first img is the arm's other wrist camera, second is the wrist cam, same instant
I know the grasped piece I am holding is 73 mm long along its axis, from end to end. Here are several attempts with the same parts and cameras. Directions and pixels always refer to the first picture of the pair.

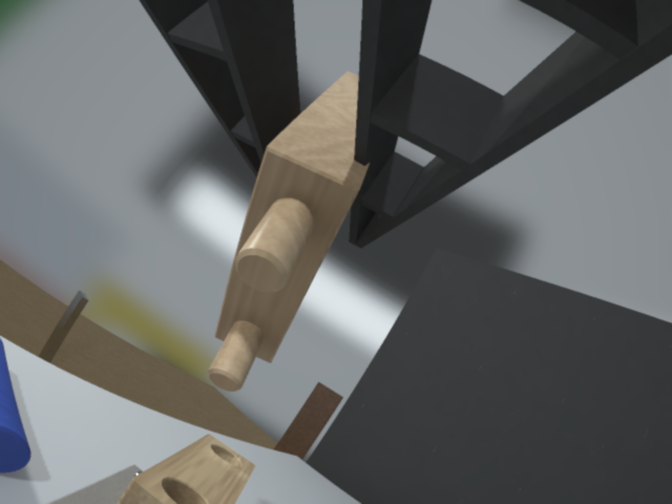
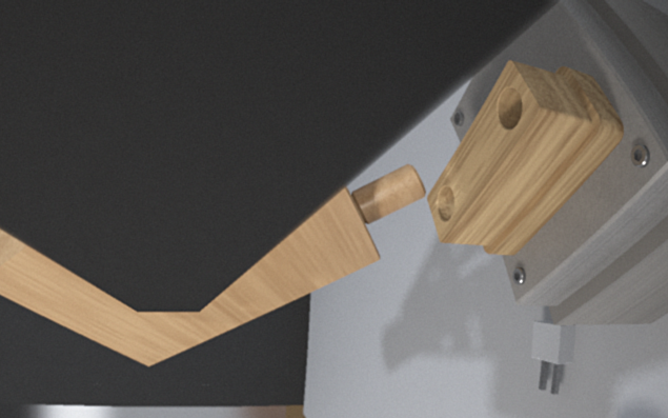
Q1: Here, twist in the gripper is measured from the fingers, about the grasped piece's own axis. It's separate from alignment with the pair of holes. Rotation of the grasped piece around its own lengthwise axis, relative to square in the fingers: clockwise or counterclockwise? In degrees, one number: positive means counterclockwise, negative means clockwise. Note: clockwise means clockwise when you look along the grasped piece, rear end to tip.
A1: 5
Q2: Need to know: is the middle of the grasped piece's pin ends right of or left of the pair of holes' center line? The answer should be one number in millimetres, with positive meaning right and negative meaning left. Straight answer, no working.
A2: -8.8
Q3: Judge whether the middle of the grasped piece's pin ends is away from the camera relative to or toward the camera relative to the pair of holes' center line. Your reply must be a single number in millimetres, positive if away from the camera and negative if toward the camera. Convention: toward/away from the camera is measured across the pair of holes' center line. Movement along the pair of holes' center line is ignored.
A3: -12.7
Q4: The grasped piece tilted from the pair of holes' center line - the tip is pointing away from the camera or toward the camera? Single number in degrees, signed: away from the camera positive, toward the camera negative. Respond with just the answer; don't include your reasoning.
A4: -34
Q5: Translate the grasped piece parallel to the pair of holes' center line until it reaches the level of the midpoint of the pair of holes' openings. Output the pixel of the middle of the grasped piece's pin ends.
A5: [154, 464]
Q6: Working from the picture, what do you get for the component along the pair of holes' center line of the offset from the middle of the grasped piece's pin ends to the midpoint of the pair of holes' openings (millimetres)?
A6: 25.3 mm

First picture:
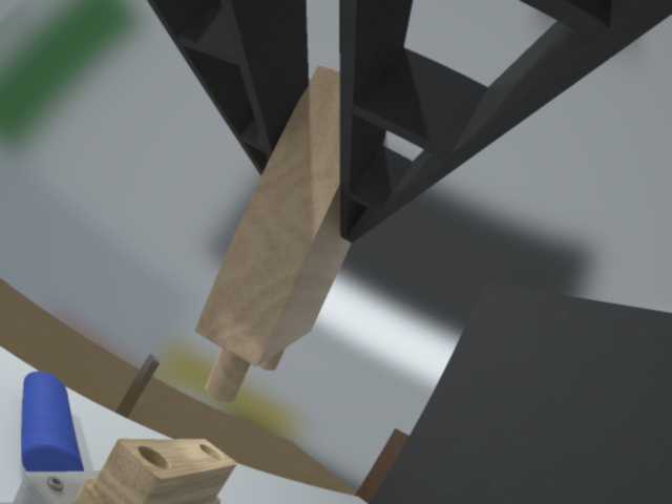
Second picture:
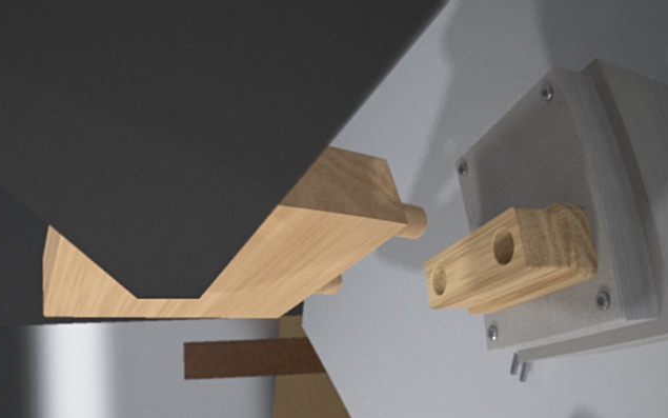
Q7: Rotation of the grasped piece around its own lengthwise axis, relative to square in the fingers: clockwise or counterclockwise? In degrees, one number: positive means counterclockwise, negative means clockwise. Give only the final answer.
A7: 1
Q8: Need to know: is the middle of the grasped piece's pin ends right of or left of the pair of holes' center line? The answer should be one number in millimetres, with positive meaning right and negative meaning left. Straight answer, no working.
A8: 2.6
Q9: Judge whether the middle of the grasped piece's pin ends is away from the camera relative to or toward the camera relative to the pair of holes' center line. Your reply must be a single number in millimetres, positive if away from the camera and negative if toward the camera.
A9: -1.0
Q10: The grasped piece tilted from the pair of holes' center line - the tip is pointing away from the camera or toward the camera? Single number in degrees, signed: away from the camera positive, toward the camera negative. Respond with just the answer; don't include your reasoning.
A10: 18
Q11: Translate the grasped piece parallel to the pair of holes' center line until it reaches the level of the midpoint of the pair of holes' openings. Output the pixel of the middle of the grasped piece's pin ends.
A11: [194, 461]
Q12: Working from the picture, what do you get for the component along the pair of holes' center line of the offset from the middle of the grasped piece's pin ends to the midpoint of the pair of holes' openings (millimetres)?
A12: 27.1 mm

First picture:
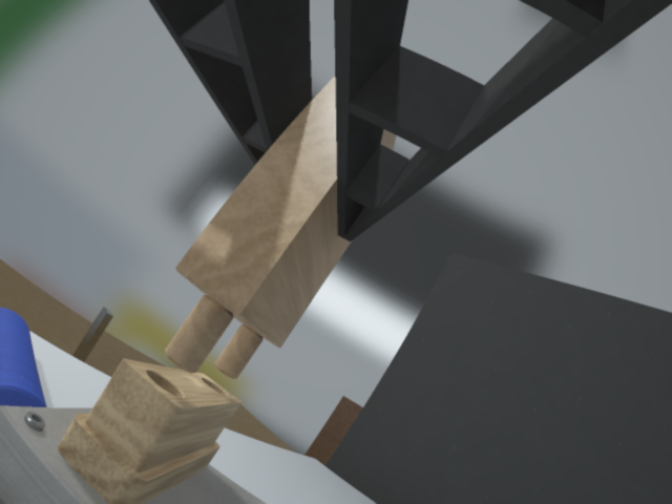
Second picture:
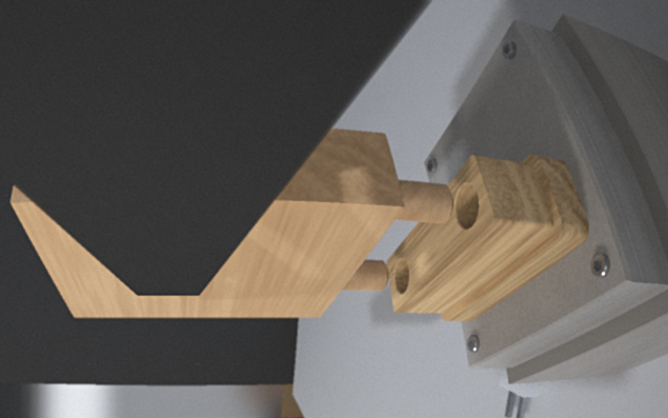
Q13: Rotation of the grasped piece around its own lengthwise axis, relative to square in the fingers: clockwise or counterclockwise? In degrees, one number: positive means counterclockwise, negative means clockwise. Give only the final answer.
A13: 0
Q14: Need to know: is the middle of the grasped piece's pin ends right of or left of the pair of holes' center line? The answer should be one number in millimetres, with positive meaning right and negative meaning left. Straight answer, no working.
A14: 0.0
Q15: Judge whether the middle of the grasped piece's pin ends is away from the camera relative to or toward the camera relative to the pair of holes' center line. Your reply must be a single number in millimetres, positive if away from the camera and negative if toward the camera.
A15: 0.0
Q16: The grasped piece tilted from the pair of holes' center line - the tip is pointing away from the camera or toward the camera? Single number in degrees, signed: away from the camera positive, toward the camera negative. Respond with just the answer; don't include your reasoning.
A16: 0
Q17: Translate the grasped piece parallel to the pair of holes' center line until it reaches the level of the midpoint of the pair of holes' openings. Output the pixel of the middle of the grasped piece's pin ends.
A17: [194, 386]
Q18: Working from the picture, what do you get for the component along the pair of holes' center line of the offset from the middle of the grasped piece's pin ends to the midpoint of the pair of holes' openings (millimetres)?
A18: 4.7 mm

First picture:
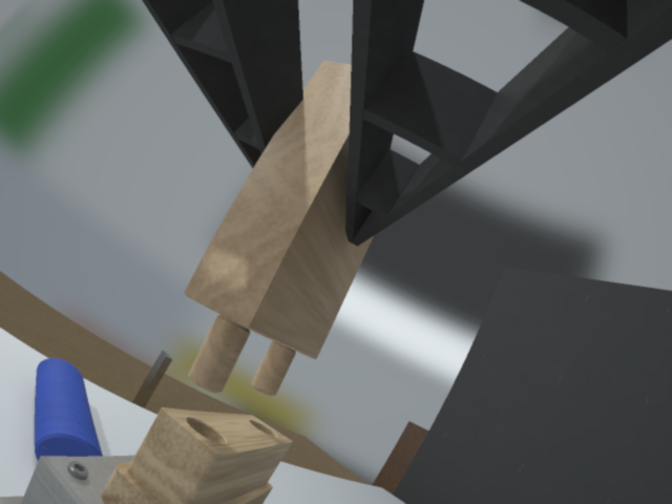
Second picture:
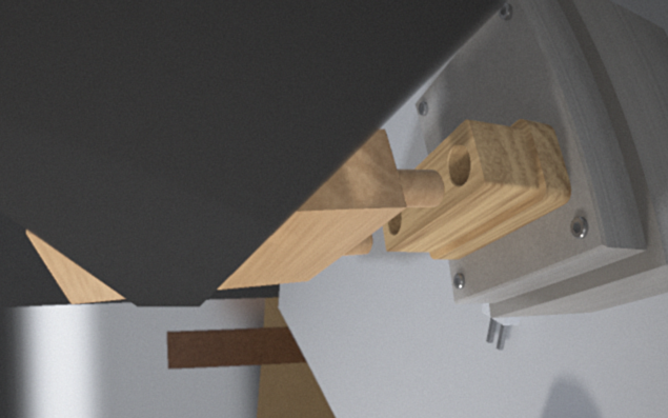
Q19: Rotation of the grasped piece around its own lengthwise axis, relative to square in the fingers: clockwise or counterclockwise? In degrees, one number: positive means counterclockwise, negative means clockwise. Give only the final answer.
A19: -10
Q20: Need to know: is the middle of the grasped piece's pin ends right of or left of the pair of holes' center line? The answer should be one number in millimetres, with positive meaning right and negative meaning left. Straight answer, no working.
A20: -5.0
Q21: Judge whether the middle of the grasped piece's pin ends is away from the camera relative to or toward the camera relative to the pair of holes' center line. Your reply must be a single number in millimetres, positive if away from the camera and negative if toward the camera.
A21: 2.2
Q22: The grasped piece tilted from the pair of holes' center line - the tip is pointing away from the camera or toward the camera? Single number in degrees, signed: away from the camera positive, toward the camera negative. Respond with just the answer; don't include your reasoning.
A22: 1
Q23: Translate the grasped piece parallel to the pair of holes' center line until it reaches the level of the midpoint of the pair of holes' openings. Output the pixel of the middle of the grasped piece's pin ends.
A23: [222, 416]
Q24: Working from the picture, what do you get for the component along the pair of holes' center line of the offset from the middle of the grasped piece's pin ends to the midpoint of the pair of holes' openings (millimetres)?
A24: 7.6 mm
